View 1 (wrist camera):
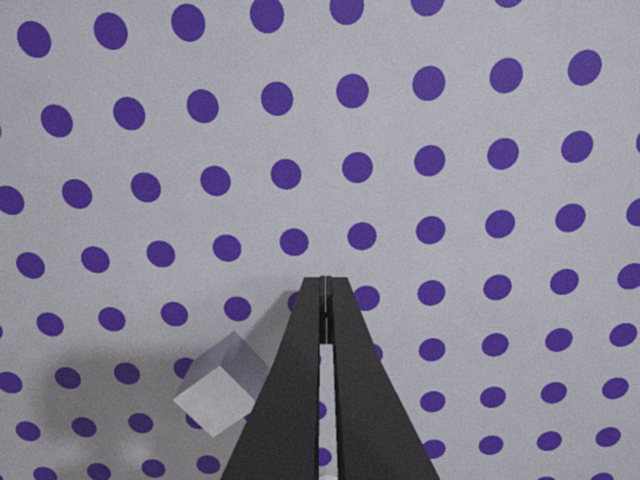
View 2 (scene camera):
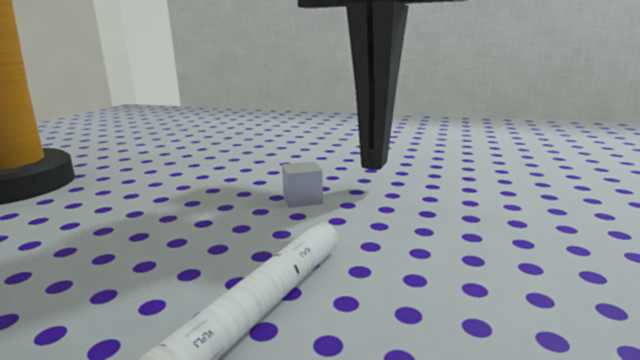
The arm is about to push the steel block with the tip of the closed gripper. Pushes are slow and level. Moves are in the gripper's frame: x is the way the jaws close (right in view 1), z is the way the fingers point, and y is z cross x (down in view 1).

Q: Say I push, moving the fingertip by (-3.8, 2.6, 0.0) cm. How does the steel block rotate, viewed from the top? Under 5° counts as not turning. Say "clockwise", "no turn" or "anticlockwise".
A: anticlockwise

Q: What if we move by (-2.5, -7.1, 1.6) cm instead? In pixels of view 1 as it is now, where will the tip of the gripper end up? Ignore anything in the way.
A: (247, 82)

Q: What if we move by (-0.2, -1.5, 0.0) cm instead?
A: (318, 258)

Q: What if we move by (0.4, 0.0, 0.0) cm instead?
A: (336, 298)

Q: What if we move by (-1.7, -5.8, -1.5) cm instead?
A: (260, 122)
